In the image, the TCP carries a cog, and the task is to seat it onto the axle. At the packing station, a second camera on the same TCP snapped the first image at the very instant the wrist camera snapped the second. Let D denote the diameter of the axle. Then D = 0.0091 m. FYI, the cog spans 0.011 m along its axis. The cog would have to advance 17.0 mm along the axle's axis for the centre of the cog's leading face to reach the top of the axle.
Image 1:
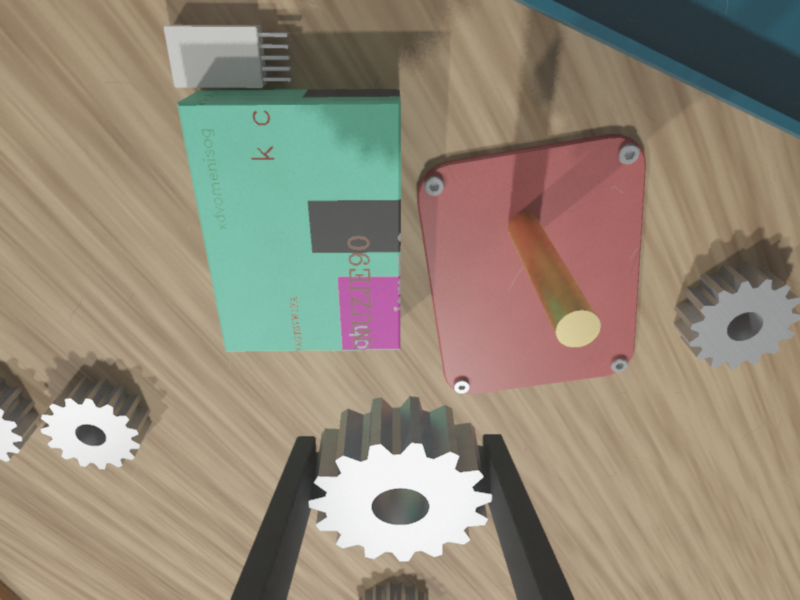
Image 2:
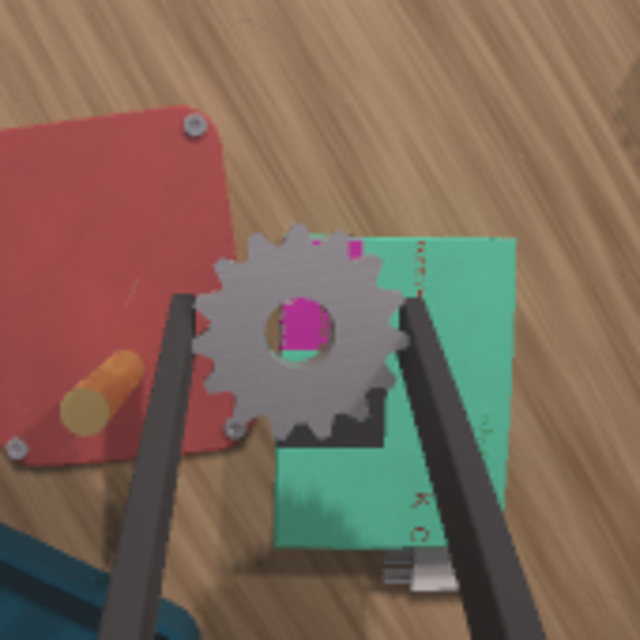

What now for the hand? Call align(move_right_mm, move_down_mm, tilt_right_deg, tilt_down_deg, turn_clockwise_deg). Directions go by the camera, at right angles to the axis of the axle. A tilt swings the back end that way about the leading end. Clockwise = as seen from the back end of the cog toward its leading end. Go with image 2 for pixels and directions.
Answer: align(-37.9, 17.8, 0, 2, 0)
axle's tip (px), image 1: (578, 329)
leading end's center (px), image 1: (399, 457)
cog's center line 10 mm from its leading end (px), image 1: (400, 500)
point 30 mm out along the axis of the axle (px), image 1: (633, 432)
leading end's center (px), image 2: (296, 328)
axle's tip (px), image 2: (83, 412)
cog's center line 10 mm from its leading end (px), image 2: (299, 332)
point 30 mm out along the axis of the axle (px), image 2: (48, 448)
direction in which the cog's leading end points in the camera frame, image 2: [0.03, 0.15, 0.99]
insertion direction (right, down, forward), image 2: [0.04, 0.12, 0.99]
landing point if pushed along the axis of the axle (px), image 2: (293, 318)
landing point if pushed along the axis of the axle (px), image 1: (398, 400)
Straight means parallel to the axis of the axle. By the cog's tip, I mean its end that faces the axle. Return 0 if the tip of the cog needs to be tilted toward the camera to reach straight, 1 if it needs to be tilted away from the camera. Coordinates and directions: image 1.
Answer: 1
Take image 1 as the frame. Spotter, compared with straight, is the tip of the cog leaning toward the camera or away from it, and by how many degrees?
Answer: Toward the camera, 2.0°
